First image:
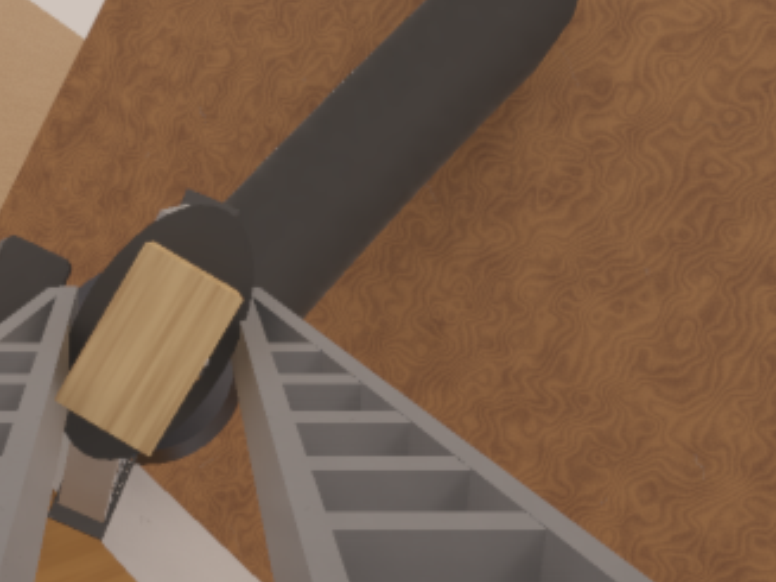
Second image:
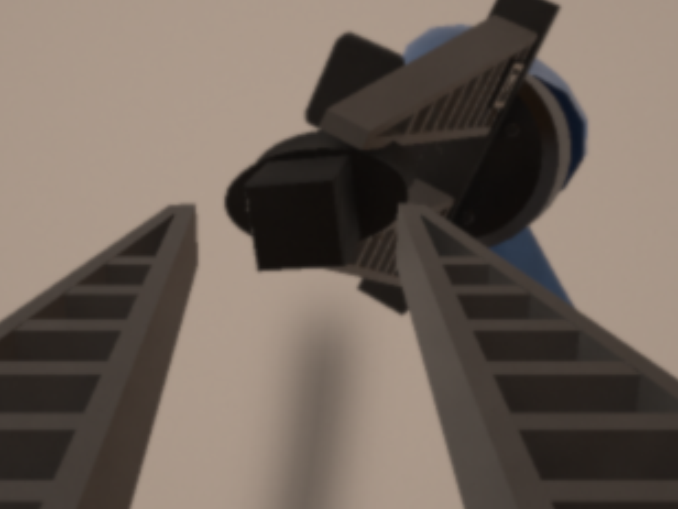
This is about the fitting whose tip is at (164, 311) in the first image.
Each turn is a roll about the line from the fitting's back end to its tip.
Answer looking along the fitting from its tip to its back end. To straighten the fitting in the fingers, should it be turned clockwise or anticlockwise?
clockwise
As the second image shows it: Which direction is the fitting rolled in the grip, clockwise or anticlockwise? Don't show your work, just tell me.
anticlockwise
